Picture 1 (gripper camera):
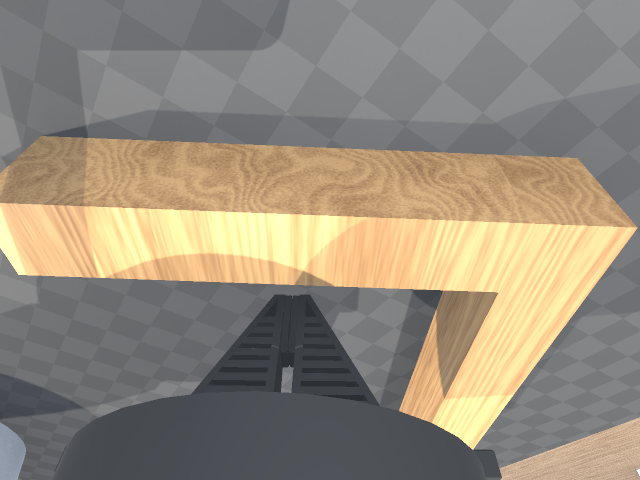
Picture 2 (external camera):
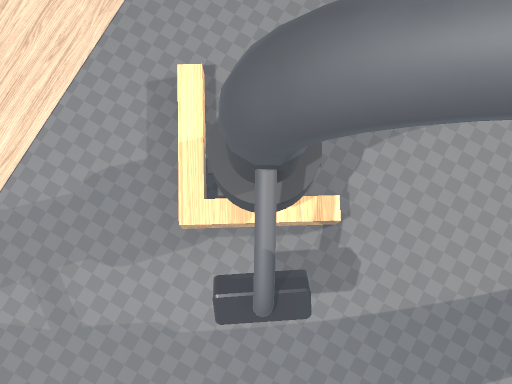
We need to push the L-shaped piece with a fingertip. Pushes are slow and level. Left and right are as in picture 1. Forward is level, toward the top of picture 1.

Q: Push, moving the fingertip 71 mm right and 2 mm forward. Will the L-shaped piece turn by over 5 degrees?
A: No.

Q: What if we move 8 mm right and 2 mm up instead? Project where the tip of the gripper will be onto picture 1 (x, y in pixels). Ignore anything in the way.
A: [321, 308]

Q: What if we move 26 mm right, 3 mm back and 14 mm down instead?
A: [373, 276]
